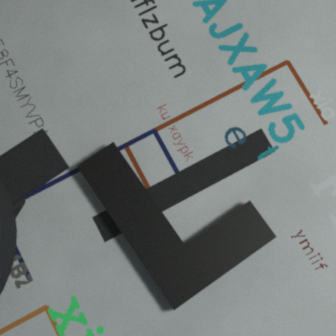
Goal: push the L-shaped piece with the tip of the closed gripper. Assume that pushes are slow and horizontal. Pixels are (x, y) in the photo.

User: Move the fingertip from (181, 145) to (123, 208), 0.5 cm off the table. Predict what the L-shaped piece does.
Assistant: It slides, and turns counterclockwise by about 25° (seen from above).
